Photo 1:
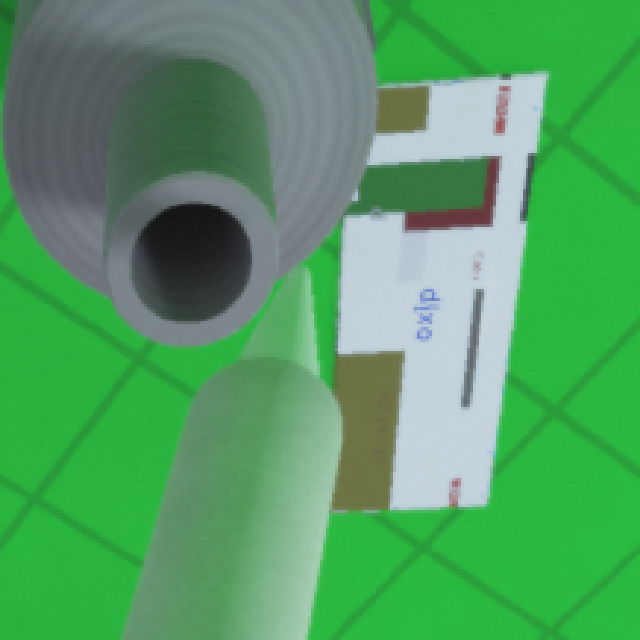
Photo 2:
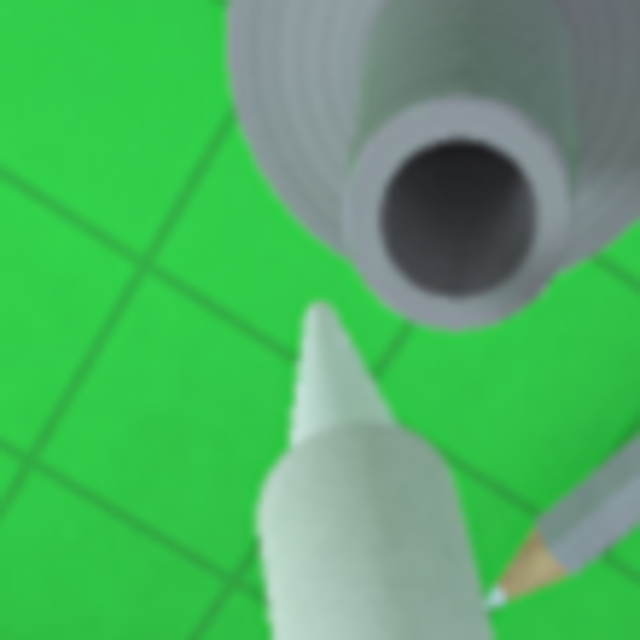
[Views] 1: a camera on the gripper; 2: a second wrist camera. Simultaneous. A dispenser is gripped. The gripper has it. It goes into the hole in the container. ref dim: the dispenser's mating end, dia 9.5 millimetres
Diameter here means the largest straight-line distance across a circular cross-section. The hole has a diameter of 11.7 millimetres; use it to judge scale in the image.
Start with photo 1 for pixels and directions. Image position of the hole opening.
[190, 264]

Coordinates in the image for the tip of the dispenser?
[299, 275]

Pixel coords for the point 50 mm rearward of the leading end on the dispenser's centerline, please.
[227, 584]

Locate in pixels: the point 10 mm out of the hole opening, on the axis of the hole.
[192, 313]

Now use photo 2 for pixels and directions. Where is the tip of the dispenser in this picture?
[320, 315]

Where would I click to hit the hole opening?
[458, 220]

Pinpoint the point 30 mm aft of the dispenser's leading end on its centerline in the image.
[361, 531]

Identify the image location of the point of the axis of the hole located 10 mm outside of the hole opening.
[454, 281]

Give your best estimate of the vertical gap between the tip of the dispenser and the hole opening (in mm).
9 mm

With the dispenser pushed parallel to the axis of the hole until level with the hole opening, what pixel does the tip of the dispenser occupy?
[328, 260]

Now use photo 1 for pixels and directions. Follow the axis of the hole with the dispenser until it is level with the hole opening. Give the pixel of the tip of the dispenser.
[294, 232]

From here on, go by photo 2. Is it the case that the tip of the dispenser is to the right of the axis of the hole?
no

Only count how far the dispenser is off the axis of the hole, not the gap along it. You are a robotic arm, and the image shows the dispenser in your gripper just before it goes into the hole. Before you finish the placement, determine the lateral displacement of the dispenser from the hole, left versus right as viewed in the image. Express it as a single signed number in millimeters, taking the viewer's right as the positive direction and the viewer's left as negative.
-9 mm

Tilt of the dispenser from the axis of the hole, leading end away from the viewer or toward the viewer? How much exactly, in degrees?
away, 1 deg

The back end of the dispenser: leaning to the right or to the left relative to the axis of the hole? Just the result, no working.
right

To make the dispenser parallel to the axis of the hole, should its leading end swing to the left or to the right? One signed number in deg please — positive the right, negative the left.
9

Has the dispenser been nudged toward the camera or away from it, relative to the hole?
Away from it

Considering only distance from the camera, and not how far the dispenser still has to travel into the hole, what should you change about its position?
Move it closer to the camera
